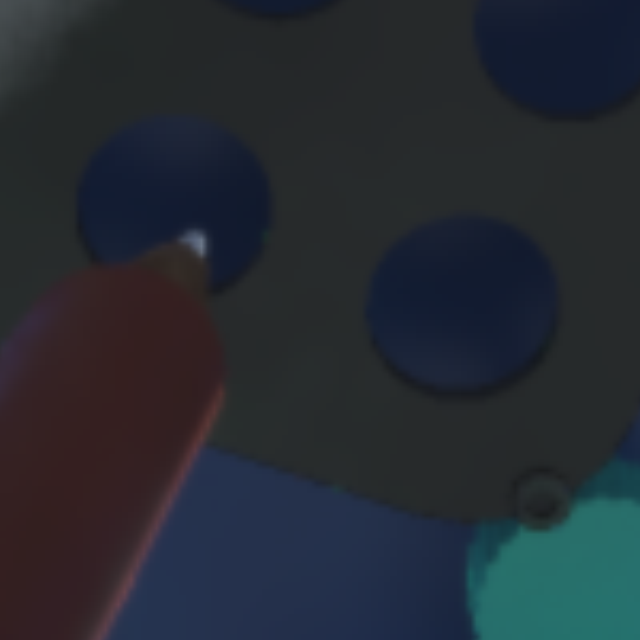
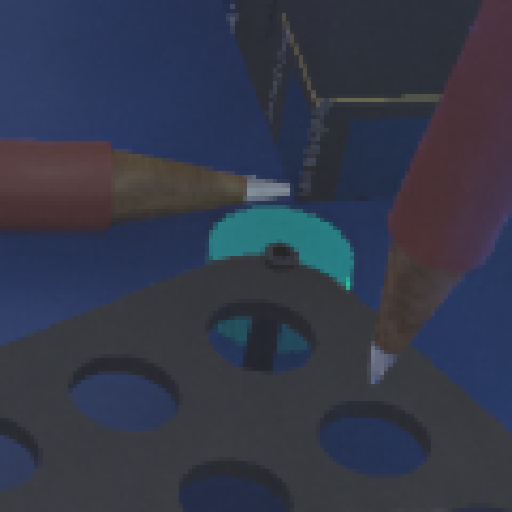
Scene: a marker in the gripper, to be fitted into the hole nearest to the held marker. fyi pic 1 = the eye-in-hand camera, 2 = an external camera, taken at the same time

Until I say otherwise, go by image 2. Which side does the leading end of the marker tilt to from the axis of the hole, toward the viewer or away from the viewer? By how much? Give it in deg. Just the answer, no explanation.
3° away
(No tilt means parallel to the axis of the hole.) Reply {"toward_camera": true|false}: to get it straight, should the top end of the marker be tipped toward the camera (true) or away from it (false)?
{"toward_camera": false}
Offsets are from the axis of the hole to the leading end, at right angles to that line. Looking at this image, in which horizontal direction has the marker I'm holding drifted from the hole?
To the left.
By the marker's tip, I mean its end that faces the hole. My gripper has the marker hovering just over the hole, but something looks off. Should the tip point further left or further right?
Further right.
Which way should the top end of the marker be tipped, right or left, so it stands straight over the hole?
It should be tipped left.
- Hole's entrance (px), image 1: (174, 210)
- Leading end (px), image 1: (196, 240)
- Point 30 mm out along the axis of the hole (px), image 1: (163, 319)
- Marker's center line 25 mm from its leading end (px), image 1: (137, 338)
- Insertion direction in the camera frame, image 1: [0.12, -0.21, 0.97]
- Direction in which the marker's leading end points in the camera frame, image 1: [0.27, -0.21, 0.94]
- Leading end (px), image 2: (372, 379)
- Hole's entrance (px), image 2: (373, 438)
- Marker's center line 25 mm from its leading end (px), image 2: (425, 262)
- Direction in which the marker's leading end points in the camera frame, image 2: [-0.18, 0.66, 0.73]
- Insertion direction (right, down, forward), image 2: [-0.05, 0.73, 0.68]
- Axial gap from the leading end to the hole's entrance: 11.0 mm
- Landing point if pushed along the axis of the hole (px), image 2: (359, 433)
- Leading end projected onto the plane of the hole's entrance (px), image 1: (198, 203)
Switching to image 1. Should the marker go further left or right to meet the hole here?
left
